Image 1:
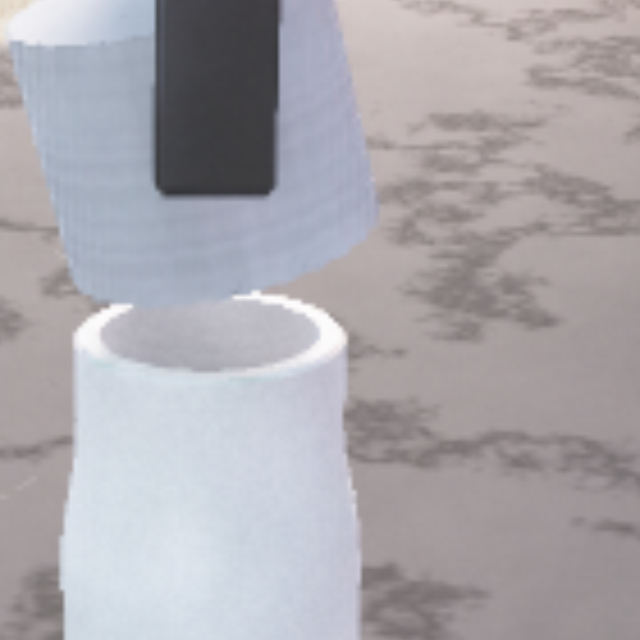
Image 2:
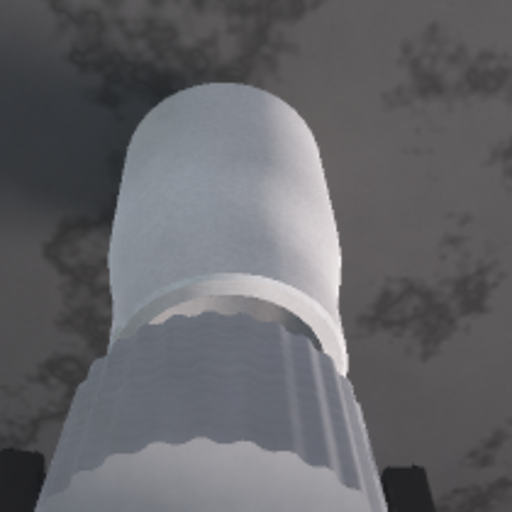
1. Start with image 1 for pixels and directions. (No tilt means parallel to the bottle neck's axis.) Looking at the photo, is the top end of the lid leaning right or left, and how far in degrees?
Left, 13°

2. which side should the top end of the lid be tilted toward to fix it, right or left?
right

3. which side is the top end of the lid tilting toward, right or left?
left

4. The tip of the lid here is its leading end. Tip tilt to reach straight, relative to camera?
3° toward the camera.

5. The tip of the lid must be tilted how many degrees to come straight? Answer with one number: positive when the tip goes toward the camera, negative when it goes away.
+3°

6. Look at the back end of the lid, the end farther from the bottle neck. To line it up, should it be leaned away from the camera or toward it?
Away

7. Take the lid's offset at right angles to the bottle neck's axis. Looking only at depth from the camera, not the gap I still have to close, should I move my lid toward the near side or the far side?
Toward the far side.

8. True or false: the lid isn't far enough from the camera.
True

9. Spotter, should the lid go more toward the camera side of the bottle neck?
No

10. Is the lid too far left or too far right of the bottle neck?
right
